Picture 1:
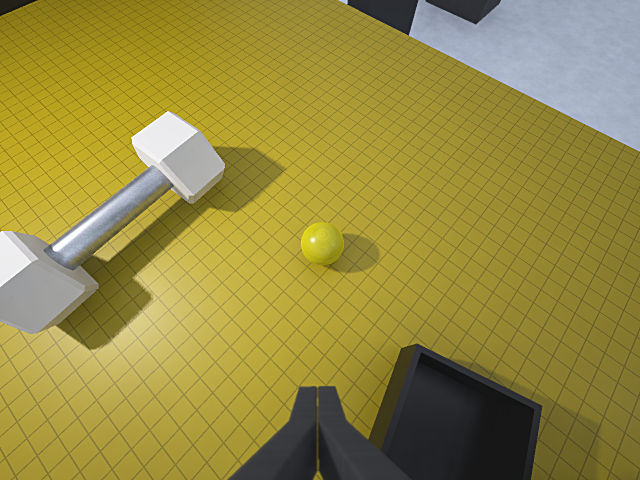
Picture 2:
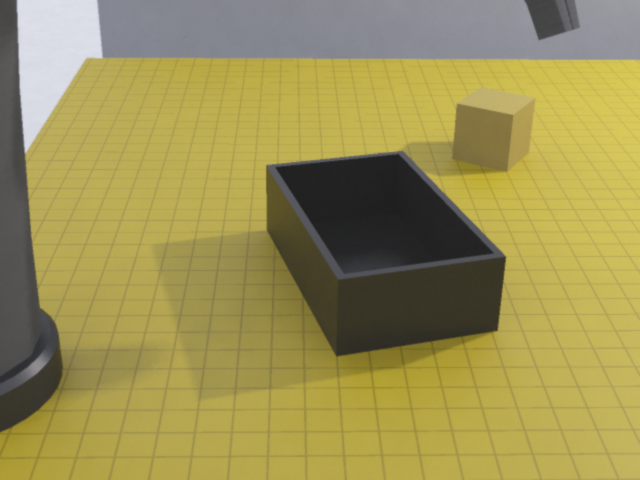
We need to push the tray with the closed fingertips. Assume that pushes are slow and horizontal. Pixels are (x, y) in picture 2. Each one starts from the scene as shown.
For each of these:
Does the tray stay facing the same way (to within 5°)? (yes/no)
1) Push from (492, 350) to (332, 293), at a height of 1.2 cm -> no
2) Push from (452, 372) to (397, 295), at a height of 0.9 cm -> yes
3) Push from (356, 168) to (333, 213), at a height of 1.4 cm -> no
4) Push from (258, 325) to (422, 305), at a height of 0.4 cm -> no
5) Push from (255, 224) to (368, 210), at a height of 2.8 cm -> no
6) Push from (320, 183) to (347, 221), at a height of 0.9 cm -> yes
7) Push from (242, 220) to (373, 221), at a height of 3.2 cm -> yes
